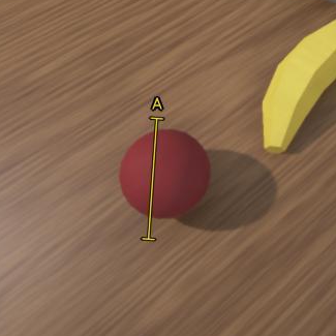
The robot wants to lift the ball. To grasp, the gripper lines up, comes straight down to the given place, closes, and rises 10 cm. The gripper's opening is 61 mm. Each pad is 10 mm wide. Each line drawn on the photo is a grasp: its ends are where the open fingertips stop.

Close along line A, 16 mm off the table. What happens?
It's held firmly, and lifts cleanly.
